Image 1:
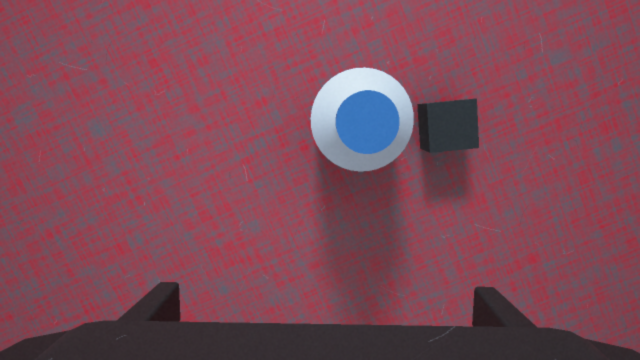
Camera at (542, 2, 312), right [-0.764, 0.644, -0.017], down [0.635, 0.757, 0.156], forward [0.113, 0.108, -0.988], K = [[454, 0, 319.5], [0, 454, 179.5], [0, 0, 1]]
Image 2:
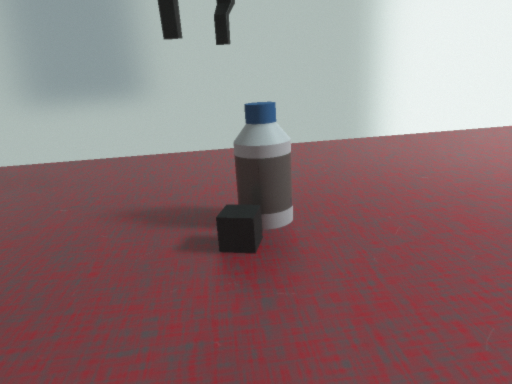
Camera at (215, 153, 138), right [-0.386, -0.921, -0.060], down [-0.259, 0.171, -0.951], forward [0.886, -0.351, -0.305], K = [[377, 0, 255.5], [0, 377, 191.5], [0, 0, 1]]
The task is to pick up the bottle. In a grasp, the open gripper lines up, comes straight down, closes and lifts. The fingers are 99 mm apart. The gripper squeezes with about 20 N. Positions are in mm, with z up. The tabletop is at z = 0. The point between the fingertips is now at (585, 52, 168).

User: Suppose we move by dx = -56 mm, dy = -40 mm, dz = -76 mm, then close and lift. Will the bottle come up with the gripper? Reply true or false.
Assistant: true

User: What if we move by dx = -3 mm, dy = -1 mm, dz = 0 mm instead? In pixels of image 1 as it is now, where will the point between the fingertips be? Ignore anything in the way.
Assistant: (329, 297)

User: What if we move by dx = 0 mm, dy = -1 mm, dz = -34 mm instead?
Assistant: (325, 266)
